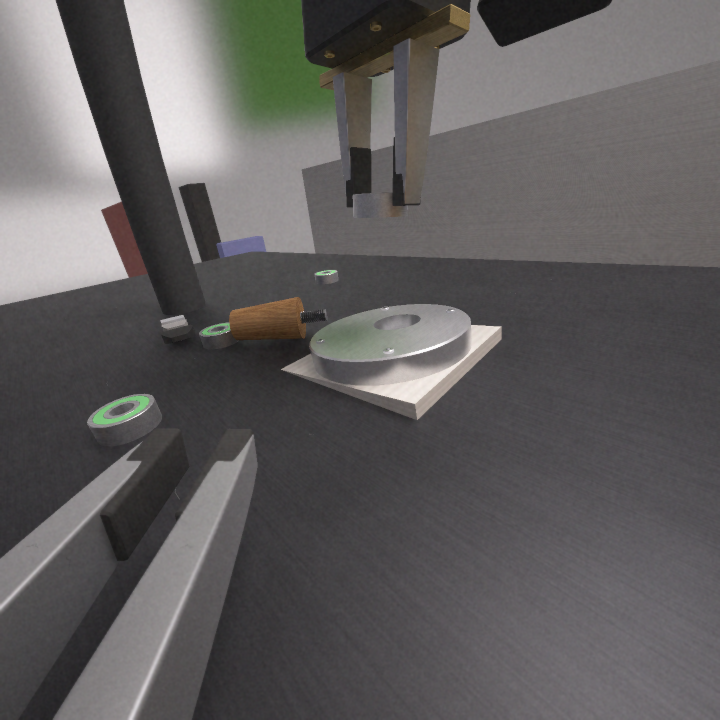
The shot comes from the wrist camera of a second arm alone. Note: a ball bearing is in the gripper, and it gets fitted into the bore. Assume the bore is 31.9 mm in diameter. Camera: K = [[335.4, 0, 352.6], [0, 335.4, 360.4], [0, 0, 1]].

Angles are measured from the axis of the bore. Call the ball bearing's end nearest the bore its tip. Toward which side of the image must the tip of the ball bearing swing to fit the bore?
Right
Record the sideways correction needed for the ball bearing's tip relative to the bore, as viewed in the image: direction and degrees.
Right, 9°
